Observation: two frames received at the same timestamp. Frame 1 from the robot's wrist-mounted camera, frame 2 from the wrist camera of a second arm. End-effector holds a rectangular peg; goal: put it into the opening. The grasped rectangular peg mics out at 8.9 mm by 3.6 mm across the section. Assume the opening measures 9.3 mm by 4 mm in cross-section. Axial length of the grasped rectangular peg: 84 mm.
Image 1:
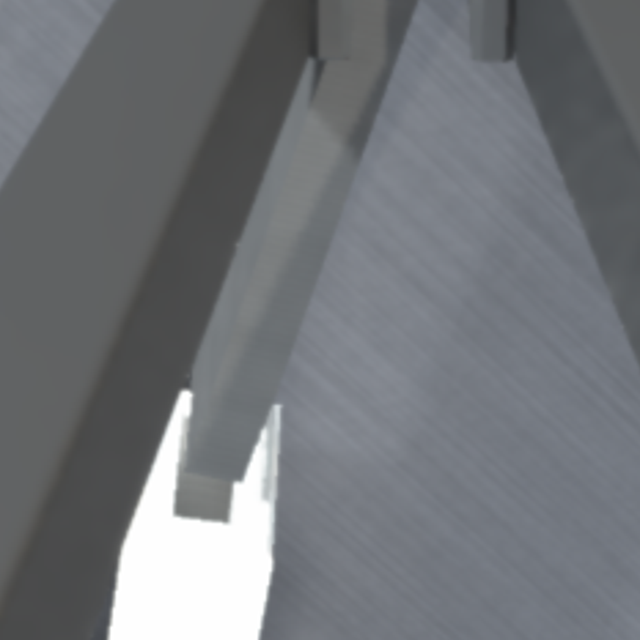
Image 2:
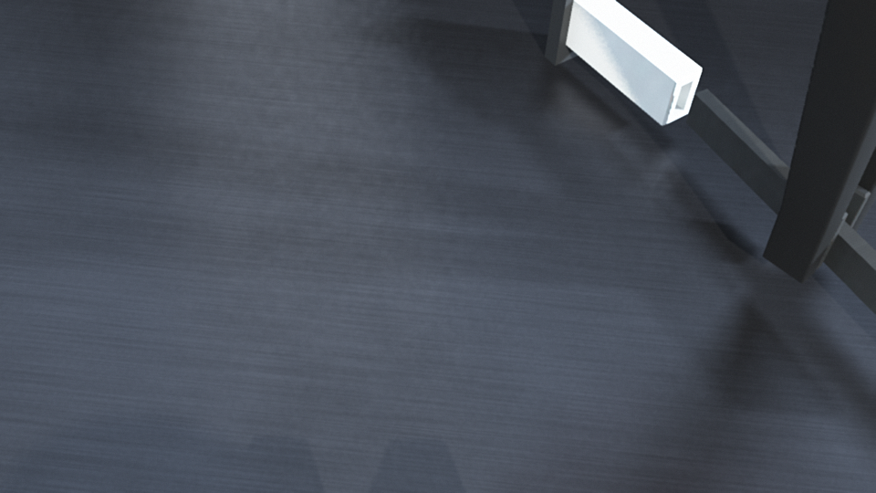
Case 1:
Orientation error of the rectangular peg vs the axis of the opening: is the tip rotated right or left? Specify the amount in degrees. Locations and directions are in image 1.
Left, 7°
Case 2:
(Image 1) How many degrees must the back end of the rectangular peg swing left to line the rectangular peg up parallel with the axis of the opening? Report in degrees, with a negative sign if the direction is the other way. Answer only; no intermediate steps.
7
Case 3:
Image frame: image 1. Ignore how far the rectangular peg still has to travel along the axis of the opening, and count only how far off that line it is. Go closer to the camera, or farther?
Farther.
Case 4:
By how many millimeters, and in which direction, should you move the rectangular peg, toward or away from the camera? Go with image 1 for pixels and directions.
1 mm away from the camera
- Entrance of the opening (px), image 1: (209, 467)
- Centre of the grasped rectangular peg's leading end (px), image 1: (217, 426)
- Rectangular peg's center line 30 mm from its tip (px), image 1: (354, 33)
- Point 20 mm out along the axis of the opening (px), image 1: (253, 211)
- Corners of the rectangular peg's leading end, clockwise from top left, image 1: (192, 369), (249, 381), (243, 484), (184, 472)
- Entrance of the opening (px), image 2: (682, 98)
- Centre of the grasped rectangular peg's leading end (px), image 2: (696, 106)
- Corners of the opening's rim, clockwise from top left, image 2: (681, 86), (693, 79), (684, 110), (671, 116)
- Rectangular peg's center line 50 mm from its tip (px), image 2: (849, 256)
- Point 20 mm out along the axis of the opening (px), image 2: (745, 149)
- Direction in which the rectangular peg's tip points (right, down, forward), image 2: [-0.46, -0.69, 0.56]
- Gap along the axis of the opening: 4 mm
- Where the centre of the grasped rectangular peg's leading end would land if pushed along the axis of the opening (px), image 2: (683, 95)
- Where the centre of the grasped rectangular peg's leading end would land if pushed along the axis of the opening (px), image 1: (208, 477)
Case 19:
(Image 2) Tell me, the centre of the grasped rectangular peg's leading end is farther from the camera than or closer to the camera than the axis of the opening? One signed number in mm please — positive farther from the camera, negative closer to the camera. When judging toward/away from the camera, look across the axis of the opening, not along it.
-1
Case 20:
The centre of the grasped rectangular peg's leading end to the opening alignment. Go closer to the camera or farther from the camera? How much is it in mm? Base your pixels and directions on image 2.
Farther, 1 mm
